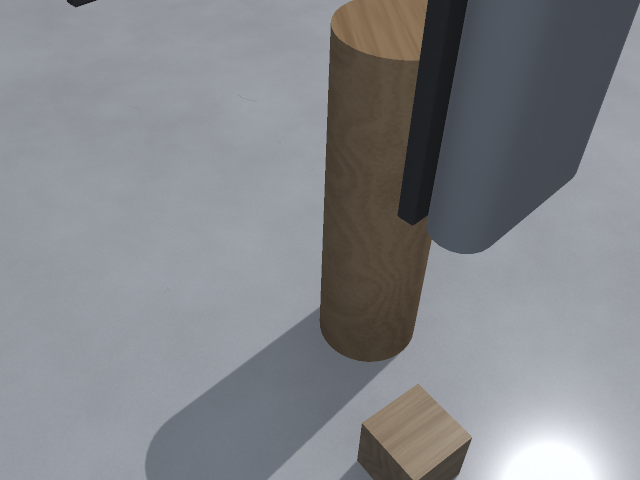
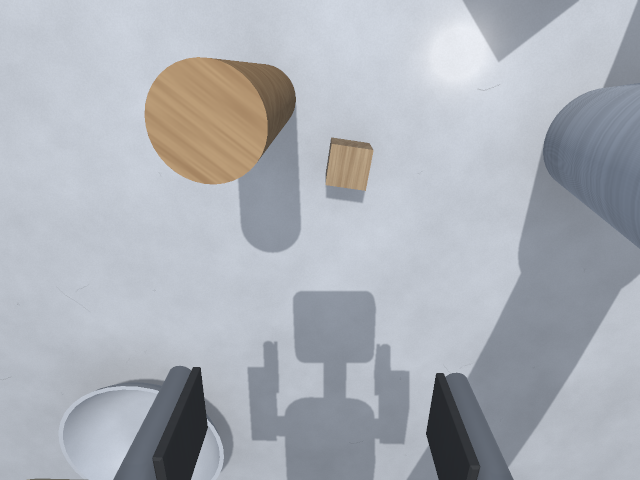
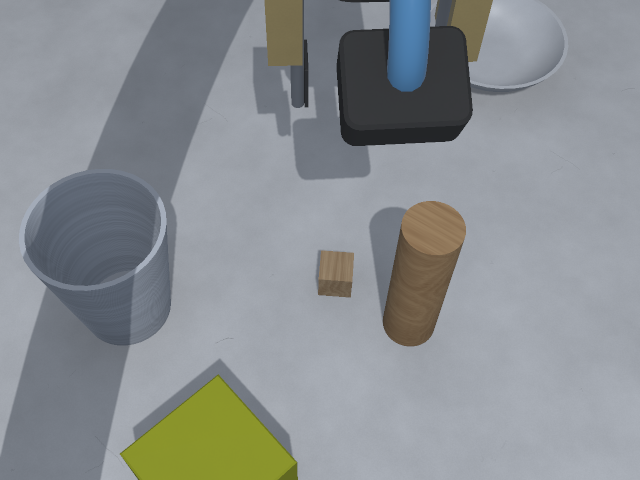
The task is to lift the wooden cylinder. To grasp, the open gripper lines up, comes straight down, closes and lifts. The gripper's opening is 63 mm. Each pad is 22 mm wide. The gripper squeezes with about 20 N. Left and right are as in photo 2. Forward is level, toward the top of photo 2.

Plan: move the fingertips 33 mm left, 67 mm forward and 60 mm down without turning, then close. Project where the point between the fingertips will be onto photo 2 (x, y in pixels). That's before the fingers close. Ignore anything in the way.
(225, 125)

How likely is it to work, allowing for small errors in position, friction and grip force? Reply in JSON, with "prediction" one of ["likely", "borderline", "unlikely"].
{"prediction": "likely"}
